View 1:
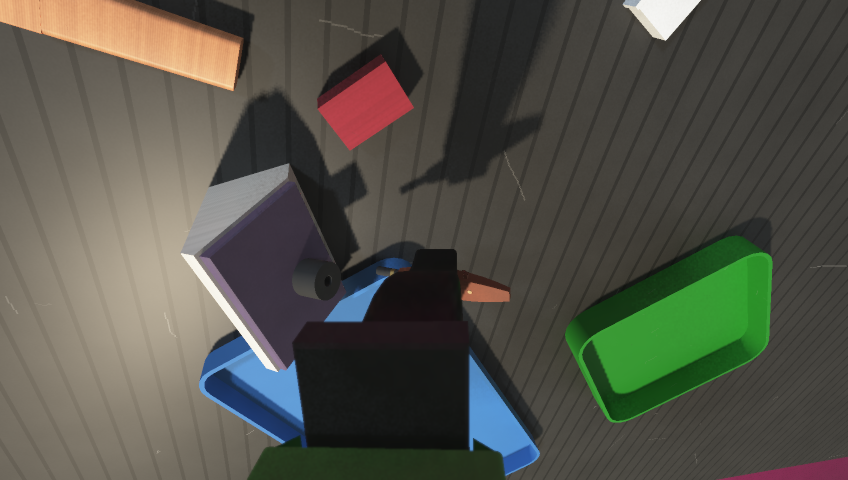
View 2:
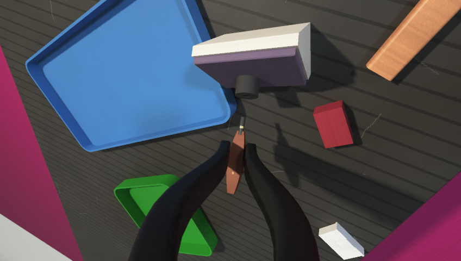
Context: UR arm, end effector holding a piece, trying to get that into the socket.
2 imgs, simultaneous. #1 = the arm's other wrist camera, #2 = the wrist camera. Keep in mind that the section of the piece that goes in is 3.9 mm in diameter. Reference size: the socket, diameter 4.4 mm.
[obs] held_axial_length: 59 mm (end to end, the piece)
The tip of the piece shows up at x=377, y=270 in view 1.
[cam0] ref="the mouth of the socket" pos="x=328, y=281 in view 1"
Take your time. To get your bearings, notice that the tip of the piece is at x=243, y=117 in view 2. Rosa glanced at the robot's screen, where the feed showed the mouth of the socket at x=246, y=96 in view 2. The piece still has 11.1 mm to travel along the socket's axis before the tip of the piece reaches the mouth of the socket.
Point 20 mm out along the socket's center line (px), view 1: x=368, y=288
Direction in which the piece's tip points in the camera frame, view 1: [-0.92, -0.14, 0.36]
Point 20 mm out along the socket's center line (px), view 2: x=243, y=124
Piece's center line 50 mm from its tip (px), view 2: x=232, y=181
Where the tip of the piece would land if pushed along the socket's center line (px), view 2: x=244, y=103
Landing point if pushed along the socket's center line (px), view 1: x=357, y=266
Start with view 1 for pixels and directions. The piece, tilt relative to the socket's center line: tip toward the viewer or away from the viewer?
Toward
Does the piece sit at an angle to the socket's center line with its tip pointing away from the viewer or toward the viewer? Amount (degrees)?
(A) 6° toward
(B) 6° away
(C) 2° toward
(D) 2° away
A
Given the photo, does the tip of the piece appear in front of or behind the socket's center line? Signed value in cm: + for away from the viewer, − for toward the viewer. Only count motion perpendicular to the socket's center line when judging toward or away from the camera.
1.79
